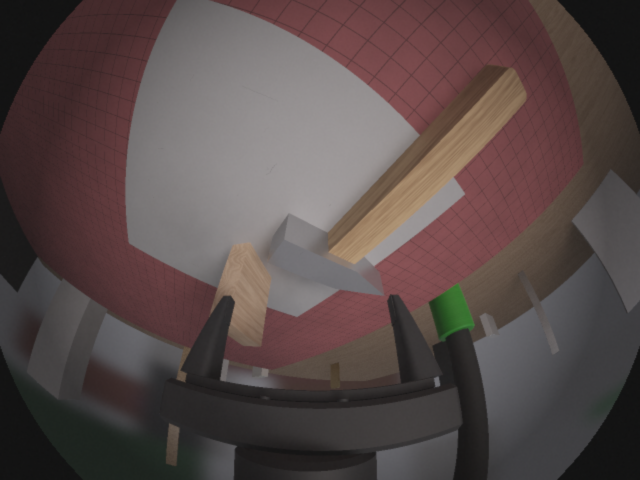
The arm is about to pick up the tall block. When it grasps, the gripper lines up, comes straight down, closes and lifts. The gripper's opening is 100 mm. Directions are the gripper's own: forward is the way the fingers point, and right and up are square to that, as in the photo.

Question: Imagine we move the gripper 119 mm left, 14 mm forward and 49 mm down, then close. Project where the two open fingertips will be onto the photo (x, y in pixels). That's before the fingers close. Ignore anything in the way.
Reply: [158, 301] and [236, 311]

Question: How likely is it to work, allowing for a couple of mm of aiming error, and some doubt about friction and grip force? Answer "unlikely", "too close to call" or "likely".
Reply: unlikely

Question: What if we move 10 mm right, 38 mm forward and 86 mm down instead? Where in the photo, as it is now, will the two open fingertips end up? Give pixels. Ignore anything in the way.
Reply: [278, 308] and [372, 306]

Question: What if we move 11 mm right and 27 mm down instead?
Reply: [259, 317] and [393, 314]

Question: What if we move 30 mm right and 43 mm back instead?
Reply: [269, 368] and [447, 354]
